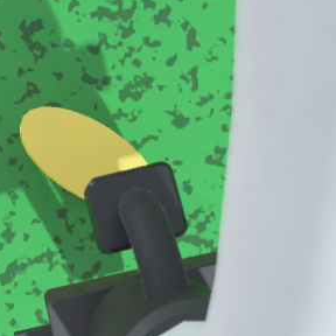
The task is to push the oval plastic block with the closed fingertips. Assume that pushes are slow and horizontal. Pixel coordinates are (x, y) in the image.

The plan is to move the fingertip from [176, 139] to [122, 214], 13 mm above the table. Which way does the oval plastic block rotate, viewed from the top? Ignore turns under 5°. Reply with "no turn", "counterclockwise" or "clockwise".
clockwise
